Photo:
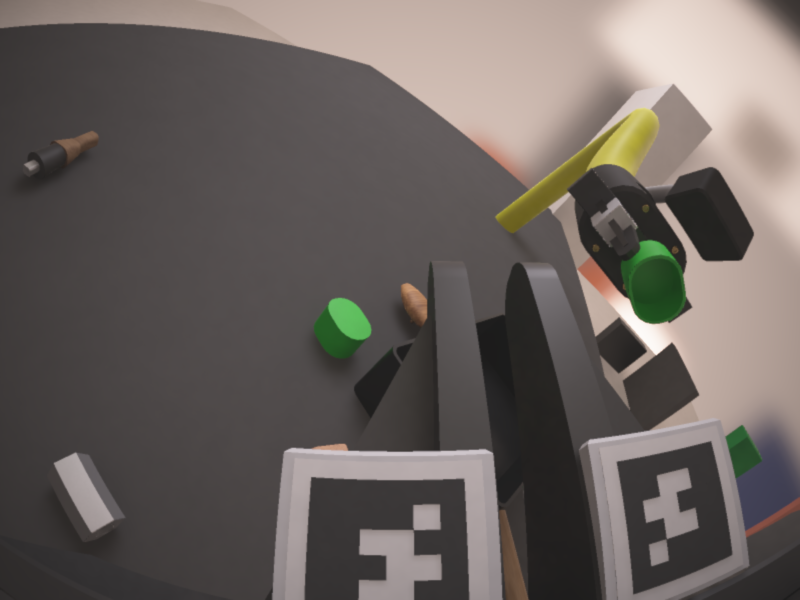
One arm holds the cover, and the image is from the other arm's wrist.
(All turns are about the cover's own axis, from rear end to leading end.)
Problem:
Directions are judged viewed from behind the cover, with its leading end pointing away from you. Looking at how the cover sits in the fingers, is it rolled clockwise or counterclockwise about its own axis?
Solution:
counterclockwise
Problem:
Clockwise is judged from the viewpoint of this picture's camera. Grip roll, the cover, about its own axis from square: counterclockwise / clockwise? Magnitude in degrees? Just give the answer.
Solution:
clockwise, 23°
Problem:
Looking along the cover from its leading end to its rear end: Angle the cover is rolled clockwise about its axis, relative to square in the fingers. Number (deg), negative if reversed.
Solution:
23
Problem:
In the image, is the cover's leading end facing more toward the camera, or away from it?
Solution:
toward
